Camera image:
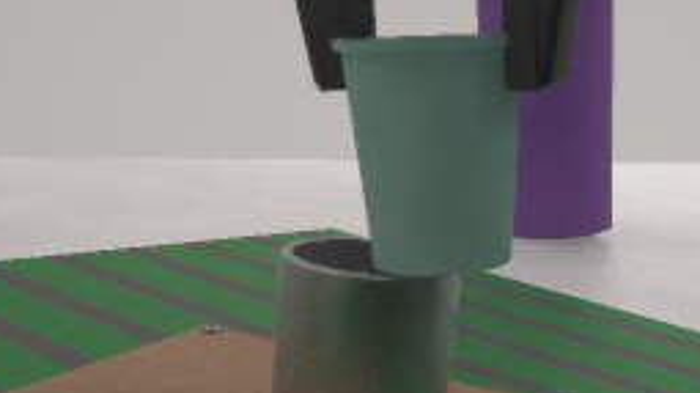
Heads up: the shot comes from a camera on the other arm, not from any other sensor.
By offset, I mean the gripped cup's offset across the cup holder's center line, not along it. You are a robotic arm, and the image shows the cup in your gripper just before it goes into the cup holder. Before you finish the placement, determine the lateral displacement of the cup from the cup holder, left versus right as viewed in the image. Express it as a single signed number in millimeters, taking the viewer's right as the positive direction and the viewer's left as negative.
+14.1 mm
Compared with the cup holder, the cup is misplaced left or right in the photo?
Right
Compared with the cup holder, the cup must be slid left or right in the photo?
Left
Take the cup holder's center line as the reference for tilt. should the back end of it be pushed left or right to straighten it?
right
